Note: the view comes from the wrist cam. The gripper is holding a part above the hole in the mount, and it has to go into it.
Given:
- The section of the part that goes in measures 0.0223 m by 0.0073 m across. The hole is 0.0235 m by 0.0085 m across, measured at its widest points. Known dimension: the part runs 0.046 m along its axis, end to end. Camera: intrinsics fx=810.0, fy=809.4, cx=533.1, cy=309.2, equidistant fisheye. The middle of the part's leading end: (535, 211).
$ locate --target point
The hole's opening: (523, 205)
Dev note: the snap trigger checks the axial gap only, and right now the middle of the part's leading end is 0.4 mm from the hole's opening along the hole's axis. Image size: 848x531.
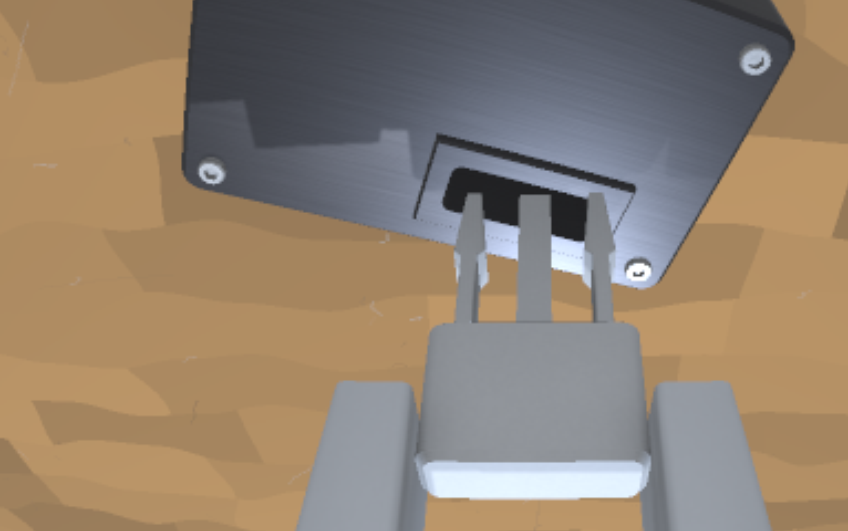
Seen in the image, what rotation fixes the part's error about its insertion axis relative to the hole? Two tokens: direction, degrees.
clockwise 19

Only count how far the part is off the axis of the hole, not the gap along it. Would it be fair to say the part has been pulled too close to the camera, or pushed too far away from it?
pushed

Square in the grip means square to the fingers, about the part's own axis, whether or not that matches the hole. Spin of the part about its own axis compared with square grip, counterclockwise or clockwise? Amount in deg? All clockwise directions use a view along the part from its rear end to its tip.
counterclockwise, 1°

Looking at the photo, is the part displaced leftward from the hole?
No
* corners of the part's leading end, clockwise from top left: (466, 193), (603, 192), (601, 229), (470, 230)
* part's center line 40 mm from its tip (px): (533, 439)
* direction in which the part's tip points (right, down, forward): [0.01, -0.74, 0.67]
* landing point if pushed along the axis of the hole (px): (535, 209)
